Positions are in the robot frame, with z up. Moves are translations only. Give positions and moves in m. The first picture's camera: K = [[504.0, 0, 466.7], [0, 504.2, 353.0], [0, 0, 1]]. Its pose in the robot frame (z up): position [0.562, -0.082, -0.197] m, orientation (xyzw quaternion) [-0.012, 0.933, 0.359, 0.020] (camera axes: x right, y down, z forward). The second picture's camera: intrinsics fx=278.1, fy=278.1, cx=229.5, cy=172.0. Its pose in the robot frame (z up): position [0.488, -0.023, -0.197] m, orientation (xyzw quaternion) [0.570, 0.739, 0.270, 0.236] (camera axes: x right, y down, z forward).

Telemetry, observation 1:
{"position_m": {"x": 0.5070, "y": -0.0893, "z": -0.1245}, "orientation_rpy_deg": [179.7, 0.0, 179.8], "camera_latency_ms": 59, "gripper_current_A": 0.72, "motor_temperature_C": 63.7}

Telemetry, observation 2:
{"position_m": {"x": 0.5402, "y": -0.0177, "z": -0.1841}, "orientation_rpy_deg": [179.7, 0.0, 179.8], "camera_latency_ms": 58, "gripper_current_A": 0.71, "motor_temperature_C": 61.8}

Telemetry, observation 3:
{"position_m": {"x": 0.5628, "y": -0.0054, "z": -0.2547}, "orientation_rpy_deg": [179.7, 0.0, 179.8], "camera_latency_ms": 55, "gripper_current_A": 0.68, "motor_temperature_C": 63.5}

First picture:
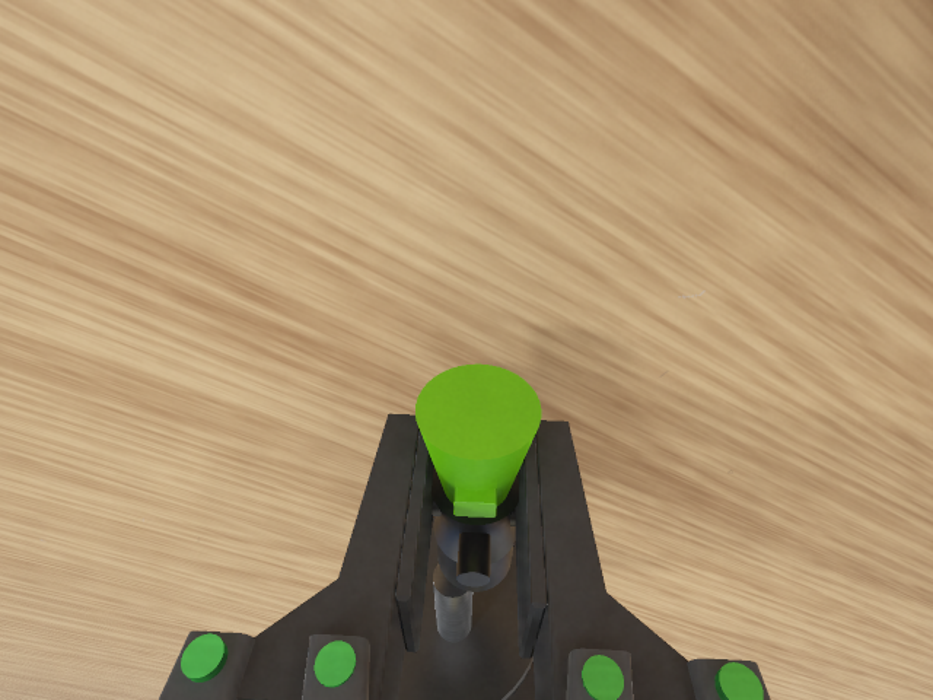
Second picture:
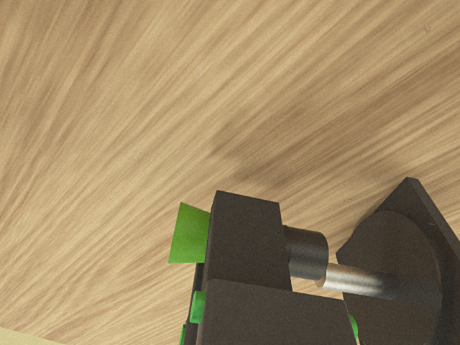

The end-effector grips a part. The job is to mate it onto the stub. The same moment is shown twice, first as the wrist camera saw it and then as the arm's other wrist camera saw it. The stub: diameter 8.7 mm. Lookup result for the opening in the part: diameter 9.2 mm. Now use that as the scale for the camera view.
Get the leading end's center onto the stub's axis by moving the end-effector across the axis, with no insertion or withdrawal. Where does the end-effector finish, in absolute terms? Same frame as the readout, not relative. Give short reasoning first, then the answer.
Now at {"x": 0.5628, "y": -0.0054, "z": -0.2547}
Move by {"x": 0.0045, "y": 0.0000, "z": 0.0039}
x: 0.5628 + 0.0045 = 0.5673
y: -0.0054 + 0.0000 = -0.0054
z: -0.2547 + 0.0039 = -0.2508
Answer: {"x": 0.5673, "y": -0.0054, "z": -0.2508}
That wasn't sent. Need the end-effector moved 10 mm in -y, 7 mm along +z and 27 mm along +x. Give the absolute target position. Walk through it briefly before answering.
Now at {"x": 0.5628, "y": -0.0054, "z": -0.2547}
Move by {"x": 0.0270, "y": -0.0100, "z": 0.0070}
x: 0.5628 + 0.0270 = 0.5898
y: -0.0054 - 0.0100 = -0.0154
z: -0.2547 + 0.0070 = -0.2477
Answer: {"x": 0.5898, "y": -0.0154, "z": -0.2477}
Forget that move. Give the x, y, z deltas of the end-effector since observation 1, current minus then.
{"x": 0.0558, "y": 0.0839, "z": -0.1302}
